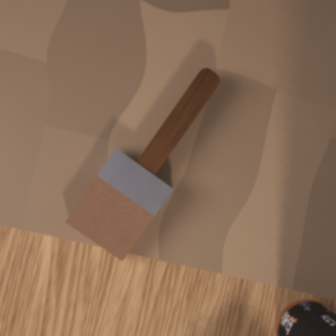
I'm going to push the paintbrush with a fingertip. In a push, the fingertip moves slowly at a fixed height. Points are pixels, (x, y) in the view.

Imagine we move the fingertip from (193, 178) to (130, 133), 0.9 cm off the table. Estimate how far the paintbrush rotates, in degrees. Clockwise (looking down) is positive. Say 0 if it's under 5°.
-31
